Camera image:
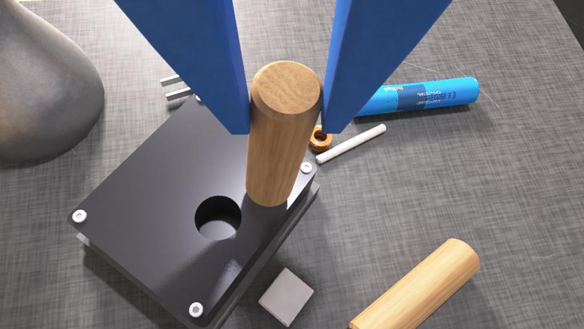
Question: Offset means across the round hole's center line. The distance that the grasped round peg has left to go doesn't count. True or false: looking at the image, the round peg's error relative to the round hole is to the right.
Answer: True

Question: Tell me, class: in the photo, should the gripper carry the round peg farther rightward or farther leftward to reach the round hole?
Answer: It should carry it farther leftward.

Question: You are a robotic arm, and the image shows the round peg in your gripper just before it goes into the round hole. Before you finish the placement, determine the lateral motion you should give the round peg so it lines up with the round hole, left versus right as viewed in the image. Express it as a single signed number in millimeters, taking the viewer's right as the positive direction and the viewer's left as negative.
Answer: -26 mm

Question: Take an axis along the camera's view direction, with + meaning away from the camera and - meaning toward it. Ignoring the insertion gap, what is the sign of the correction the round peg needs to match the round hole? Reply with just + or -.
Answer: -

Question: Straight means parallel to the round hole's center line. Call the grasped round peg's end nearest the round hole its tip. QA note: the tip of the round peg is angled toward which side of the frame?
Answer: Left

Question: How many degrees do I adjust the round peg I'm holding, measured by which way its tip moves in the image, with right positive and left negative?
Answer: 2.0°

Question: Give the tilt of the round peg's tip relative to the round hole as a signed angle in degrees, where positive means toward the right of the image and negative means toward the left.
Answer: -2.0°
